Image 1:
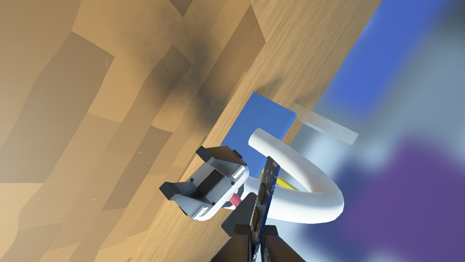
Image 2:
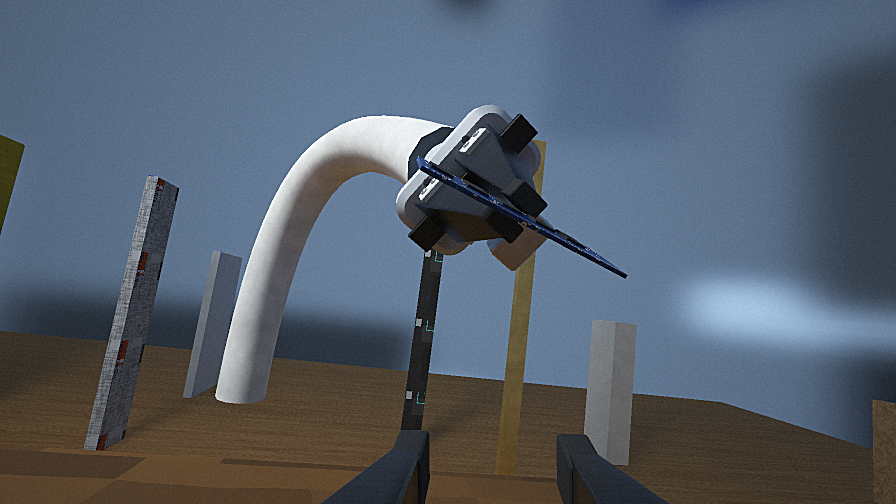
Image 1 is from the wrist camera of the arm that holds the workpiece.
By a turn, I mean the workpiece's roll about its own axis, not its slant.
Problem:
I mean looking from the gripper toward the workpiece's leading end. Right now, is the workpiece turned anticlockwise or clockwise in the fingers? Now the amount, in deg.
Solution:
Clockwise, 15 degrees
